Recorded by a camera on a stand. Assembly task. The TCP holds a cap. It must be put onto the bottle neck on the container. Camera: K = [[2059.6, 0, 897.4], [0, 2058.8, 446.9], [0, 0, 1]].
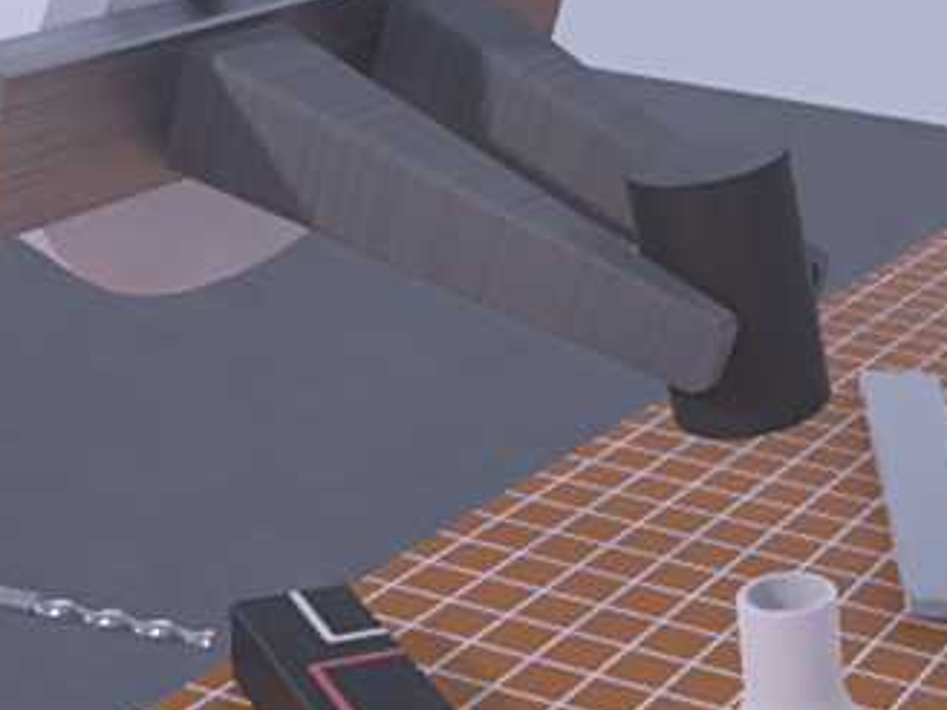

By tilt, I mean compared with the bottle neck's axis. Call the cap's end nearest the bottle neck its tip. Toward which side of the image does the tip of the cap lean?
Right
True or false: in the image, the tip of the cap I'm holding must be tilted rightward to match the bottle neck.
False
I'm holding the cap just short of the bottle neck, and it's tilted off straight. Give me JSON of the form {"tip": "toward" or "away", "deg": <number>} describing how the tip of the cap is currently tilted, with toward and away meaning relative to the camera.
{"tip": "away", "deg": 3}
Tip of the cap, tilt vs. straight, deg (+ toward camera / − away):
-3°
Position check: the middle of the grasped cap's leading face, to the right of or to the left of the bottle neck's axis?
Left
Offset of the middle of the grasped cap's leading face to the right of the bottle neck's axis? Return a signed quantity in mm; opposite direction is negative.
-2
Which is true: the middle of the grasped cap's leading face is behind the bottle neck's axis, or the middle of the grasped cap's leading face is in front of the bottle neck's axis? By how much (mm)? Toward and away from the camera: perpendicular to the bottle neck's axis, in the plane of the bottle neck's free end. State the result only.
In front, 2 mm
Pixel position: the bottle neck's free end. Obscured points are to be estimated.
(786, 592)
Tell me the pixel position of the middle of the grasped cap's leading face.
(753, 405)
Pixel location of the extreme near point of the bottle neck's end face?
(788, 614)
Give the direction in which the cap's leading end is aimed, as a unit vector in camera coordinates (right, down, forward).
[0.14, 0.89, 0.43]
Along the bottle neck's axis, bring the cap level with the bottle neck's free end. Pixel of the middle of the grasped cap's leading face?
(769, 601)
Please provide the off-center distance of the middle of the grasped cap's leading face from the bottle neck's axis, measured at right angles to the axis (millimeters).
3 mm
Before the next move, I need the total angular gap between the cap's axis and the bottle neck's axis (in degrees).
7°
